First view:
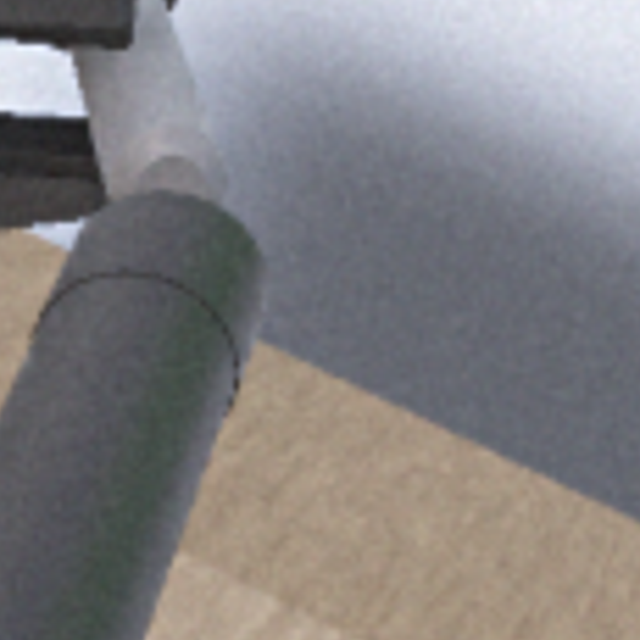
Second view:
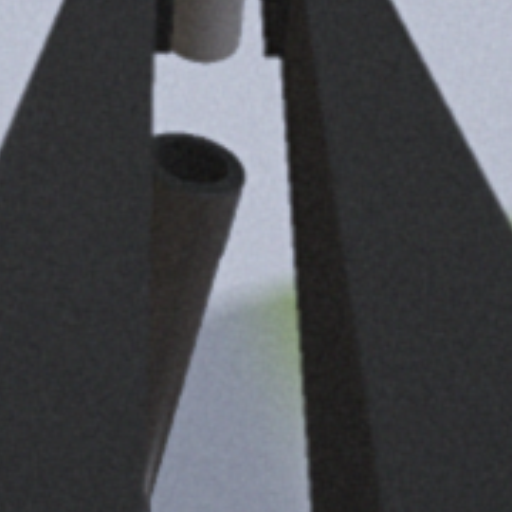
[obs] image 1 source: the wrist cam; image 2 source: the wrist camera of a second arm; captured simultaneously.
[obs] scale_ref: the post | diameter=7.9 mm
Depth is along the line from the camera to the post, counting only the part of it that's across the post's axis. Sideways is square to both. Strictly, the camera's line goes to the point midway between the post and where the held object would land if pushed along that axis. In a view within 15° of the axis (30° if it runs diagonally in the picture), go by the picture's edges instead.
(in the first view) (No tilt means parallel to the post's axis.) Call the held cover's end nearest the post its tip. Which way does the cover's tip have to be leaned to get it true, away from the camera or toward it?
Away
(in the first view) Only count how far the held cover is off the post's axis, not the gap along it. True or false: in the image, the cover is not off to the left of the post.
False
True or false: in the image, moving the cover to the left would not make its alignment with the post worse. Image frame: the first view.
False
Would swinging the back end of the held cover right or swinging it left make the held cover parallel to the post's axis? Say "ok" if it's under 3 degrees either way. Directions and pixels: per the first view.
right
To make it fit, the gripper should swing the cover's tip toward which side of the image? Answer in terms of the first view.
Left
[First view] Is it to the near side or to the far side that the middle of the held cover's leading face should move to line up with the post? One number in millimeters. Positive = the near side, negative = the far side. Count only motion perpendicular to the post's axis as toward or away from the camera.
-0.8
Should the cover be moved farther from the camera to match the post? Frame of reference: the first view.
Yes
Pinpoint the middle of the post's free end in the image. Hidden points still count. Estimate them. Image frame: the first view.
(170, 192)
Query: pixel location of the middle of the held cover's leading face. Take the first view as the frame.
(167, 283)
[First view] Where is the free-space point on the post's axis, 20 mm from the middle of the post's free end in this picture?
(207, 311)
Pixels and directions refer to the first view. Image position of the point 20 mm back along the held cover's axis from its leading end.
(91, 467)
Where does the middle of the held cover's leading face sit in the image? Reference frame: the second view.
(192, 161)
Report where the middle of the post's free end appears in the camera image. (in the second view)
(201, 46)
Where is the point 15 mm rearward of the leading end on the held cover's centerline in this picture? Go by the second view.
(162, 271)
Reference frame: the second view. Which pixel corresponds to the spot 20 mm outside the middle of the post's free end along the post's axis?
(190, 173)
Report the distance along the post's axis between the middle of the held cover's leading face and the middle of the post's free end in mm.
15.8 mm
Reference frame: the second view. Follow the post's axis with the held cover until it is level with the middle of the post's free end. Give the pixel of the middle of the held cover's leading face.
(201, 59)
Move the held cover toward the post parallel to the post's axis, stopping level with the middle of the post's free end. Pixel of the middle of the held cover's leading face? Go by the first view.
(140, 191)
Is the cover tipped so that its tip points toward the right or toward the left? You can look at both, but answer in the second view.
Its tip points toward the right.
